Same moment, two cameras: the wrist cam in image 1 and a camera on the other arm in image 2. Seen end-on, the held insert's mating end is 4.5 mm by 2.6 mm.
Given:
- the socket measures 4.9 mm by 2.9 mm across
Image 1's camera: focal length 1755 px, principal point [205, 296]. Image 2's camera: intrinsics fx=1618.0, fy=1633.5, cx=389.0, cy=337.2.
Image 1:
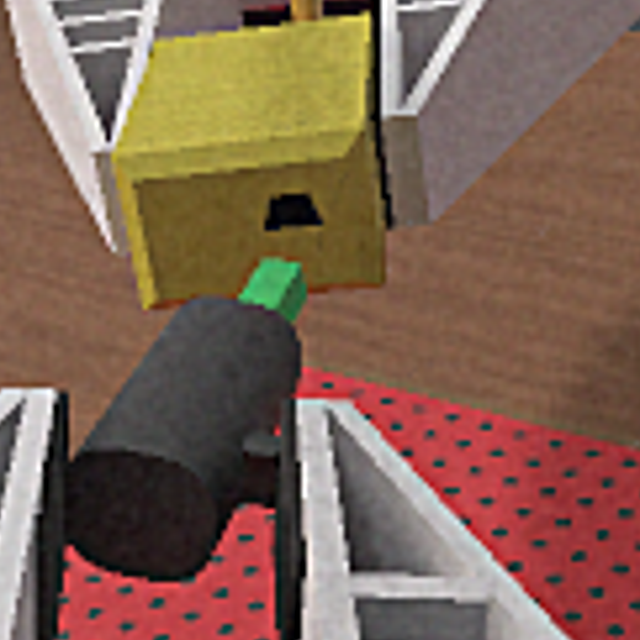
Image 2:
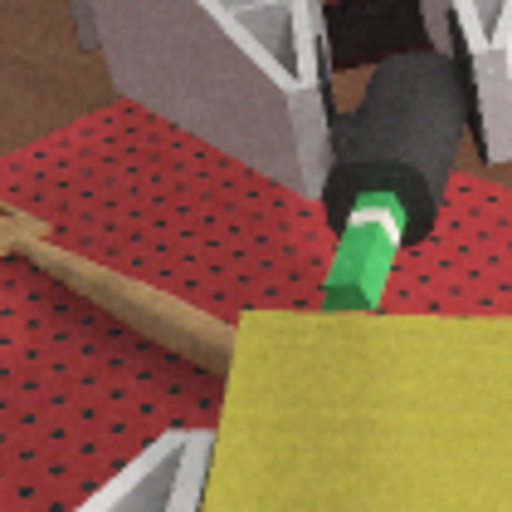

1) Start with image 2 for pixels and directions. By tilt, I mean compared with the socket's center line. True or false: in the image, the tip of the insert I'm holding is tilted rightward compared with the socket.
False
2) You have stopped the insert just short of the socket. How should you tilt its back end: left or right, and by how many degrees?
Left, 9°
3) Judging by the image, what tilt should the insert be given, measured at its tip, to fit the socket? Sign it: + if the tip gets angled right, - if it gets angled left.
9°
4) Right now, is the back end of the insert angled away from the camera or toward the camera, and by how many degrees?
Toward the camera, 6 degrees
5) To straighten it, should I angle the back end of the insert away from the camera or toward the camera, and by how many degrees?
Away from the camera, 6 degrees
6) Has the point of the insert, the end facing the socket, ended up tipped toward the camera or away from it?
Away from it
